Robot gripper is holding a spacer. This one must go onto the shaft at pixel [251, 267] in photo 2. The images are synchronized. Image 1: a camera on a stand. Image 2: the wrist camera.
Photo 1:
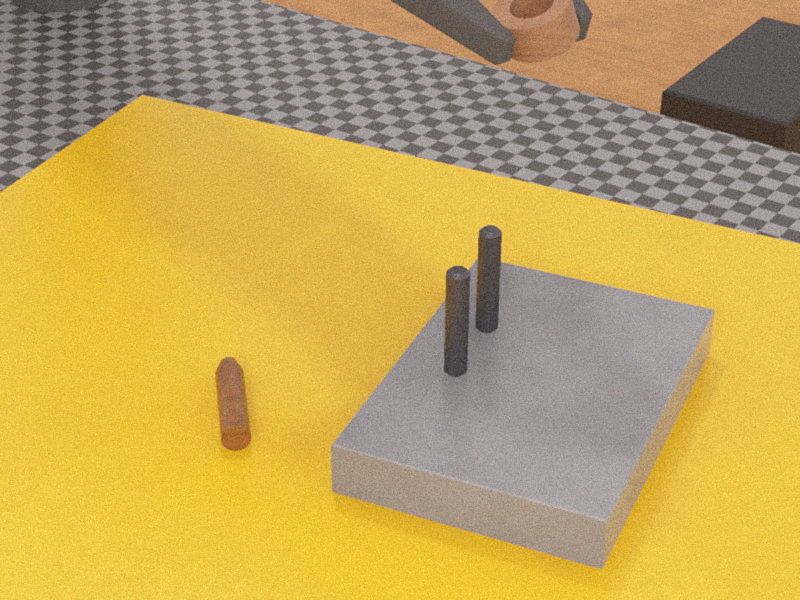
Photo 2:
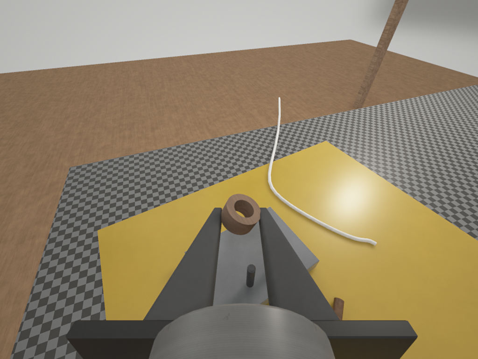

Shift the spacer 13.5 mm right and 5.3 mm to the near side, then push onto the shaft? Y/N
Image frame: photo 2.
No. Swing the spacer's rear end 22° left, pivoting on its leading end. Then make that move, and push it straight on.
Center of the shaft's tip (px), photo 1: (490,228)
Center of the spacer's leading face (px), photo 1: (541,37)
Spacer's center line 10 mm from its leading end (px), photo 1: (534,13)
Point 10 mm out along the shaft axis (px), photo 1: (491,203)
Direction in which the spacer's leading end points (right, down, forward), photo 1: [0.30, 0.67, 0.68]
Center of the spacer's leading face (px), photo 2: (236,219)
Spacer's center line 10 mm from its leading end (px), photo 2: (242,211)
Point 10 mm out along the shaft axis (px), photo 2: (251,263)
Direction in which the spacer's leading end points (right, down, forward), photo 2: [-0.37, 0.67, 0.65]
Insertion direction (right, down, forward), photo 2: [0.00, 0.71, 0.70]
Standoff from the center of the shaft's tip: 69.4 mm
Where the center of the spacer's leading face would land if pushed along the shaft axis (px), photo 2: (237,261)
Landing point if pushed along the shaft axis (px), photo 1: (531,225)
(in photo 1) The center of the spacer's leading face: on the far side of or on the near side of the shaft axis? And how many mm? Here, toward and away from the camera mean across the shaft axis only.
Far side, 3.5 mm
